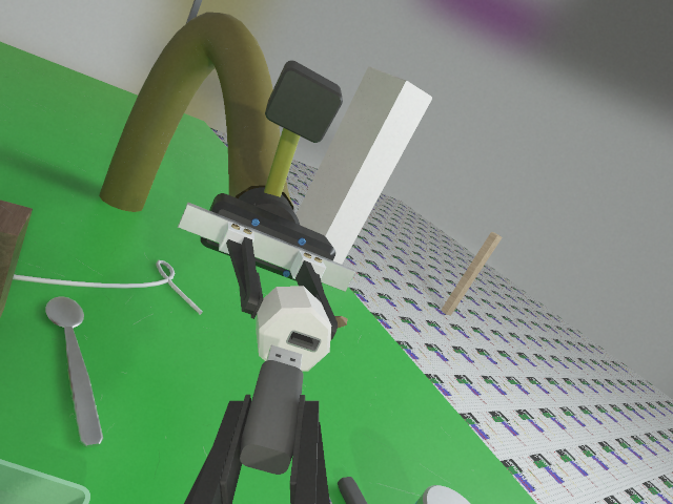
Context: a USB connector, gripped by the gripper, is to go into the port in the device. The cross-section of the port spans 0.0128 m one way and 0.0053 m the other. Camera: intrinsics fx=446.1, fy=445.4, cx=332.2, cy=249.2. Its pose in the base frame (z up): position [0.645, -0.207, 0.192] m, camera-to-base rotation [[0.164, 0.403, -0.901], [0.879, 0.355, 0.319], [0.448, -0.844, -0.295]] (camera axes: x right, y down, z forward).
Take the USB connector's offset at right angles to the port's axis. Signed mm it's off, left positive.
8.3 mm
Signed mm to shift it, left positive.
-8.3 mm
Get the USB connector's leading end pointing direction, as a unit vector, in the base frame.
[-0.98, 0.19, 0.00]
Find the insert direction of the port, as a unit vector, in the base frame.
[-0.99, 0.00, -0.11]
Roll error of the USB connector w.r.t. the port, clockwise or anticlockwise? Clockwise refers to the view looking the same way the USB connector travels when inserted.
anticlockwise
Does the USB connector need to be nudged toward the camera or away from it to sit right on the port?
Away from it
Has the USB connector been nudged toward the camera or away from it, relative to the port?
Toward it
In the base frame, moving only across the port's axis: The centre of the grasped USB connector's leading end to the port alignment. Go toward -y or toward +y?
+y
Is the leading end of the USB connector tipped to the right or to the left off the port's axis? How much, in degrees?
12 degrees right
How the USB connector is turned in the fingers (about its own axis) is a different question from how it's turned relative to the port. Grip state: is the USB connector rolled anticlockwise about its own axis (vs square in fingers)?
no
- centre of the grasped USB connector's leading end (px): [285, 354]
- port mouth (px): [303, 341]
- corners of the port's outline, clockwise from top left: [292, 331], [320, 340], [314, 351], [287, 342]
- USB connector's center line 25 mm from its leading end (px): [277, 397]
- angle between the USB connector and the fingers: 0 degrees
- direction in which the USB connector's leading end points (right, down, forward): [0.00, -0.33, 0.95]
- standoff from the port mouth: 19.3 mm
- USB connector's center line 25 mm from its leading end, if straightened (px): [294, 395]
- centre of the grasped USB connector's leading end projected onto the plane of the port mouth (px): [279, 329]
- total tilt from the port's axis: 13 degrees
